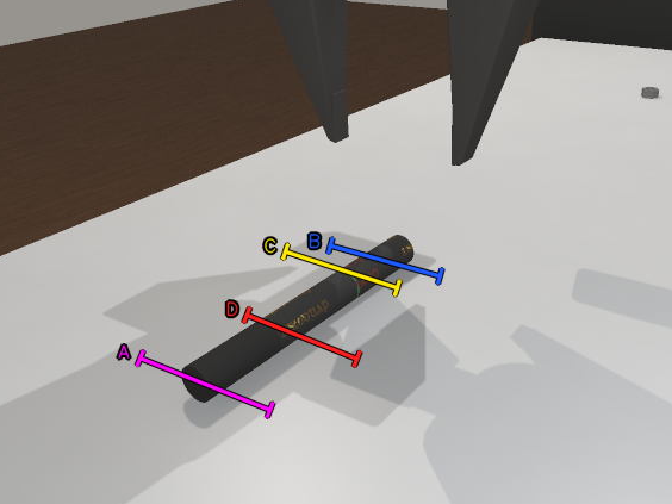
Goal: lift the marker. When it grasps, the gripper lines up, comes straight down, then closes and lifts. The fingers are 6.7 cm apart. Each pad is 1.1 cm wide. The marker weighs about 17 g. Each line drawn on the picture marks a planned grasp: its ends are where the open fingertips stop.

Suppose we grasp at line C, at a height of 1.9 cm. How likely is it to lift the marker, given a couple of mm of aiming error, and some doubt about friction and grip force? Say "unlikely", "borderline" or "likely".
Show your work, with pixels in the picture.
Open fingertips: [285, 251] and [397, 287]
Way in: clear.
Between the pads: nothing. They close 0.3 cm short of it.
Answer: unlikely
